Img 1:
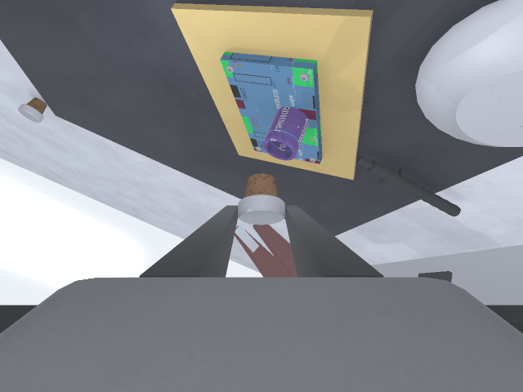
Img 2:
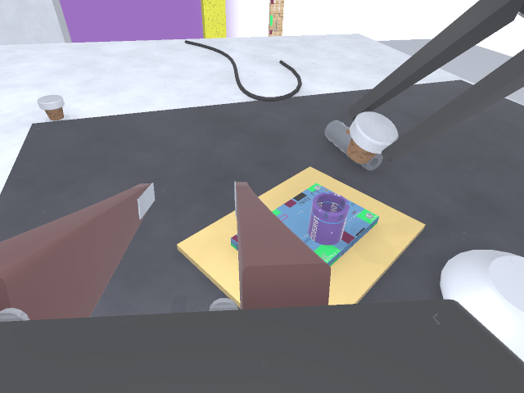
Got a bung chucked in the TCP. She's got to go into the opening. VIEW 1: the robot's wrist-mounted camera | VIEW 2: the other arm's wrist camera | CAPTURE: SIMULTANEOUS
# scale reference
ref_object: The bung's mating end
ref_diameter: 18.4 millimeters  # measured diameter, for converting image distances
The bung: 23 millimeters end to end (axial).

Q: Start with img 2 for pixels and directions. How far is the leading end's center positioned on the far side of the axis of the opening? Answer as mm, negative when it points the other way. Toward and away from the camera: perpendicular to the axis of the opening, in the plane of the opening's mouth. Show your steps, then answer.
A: Img 2: leading end at (358, 154), opening at (331, 202)
Img 1: leading end at (261, 179), opening at (279, 150)
Let g be the gap along the axis, d the offset away from img 2's camera, and s the offset to the right in img 2
s ≈ 9.7 mm
In img 2 it looks 32.3 mm out along the axis: 0.8 g + 0.61 d - 0.02 s = 32.3
In img 1 it looks 19.1 mm out along the axis: 0.86 g - 0.34 d - 0.38 s = 19.1
Solving: g = 31.3 mm, d = 12.2 mm
Answer: 12.2

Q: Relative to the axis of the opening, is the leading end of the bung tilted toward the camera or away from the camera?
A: Away

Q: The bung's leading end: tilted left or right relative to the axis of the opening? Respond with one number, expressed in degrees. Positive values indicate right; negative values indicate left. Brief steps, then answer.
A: Leading end at (358, 154)
20 mm back along its center line: (374, 130)
If it were straight, that would be at (365, 123)
The difference has a component of 10.2 px right
At about 1.84 px/mm, that's 10.2 / 1.84 = 5.5 mm
Its back end leans asin(5.5 / 20) = 16° that way, so its leading end points left
Answer: -16
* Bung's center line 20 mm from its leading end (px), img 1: (261, 212)
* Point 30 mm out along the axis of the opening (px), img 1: (262, 189)
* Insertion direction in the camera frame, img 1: [0.36, -0.86, 0.37]
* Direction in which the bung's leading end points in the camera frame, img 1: [0.00, -0.92, 0.39]
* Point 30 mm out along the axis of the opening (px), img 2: (339, 163)
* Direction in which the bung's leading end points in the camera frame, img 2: [-0.22, 0.55, 0.80]
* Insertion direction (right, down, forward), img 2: [-0.03, 0.79, 0.61]
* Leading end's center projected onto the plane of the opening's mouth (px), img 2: (348, 195)
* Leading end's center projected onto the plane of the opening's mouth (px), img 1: (280, 136)
